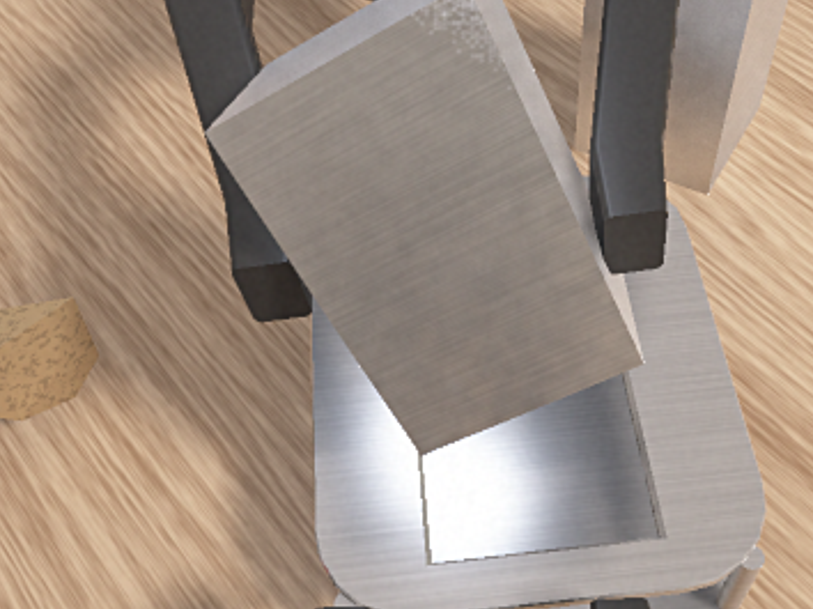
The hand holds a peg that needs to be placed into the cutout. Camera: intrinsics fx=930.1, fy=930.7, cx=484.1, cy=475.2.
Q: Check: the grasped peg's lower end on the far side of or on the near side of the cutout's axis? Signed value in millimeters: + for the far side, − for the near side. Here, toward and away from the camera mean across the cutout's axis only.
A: 6.6

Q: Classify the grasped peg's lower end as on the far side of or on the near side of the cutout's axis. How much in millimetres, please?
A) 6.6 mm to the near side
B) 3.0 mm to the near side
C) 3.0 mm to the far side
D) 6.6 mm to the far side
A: D

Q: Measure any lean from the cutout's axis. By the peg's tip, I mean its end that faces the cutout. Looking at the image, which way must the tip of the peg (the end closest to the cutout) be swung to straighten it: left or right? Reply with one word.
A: left

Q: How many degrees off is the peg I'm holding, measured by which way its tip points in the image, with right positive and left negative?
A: 26°

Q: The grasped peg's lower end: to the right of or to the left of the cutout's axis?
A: left

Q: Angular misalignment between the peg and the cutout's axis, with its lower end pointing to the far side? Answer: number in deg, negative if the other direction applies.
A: -23

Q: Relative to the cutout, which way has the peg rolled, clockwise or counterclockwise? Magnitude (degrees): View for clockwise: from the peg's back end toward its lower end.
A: clockwise, 1°

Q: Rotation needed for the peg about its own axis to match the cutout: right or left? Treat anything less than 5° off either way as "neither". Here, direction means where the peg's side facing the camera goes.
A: neither
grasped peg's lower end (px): [526, 352]
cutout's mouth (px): [531, 449]
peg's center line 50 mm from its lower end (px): [382, 88]
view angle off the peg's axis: 64°
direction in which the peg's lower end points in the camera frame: [0.46, 0.73, 0.52]
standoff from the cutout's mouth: 22.2 mm
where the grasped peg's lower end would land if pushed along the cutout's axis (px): [525, 421]
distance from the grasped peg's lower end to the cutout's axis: 6.7 mm
